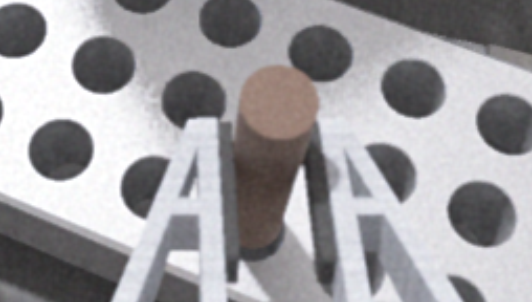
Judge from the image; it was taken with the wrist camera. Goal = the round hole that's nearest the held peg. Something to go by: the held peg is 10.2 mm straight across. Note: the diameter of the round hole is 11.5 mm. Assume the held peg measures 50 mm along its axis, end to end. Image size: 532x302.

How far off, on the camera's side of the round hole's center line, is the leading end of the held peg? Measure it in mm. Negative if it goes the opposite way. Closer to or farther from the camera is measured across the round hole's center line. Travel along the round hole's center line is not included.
-1
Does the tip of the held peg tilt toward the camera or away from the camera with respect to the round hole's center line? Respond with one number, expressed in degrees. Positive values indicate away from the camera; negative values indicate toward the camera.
0
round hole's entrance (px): (250, 226)
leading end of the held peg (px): (252, 218)
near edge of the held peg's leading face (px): (245, 247)
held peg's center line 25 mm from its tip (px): (263, 168)
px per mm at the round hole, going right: 6.0
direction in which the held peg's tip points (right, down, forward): [0.00, 0.45, 0.89]
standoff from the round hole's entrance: 3 mm
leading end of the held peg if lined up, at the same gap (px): (251, 222)
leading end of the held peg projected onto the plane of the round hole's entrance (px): (250, 223)
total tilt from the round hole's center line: 0 deg
